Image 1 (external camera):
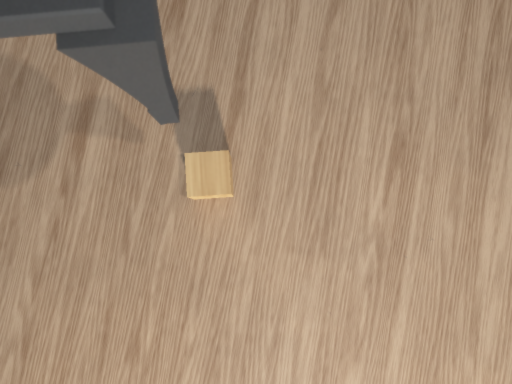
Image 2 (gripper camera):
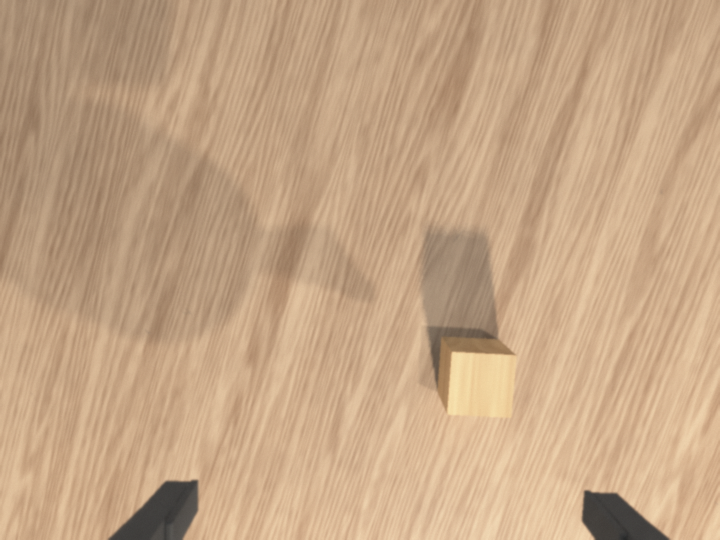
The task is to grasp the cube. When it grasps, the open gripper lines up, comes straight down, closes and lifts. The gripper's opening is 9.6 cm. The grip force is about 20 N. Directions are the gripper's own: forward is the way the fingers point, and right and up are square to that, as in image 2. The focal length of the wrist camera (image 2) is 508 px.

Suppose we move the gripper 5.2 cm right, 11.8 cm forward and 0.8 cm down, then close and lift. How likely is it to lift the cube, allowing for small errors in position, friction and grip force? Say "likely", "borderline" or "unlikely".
borderline

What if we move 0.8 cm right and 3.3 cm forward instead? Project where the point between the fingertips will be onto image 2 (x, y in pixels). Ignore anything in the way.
(411, 442)

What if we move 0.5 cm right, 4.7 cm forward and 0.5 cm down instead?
(397, 438)
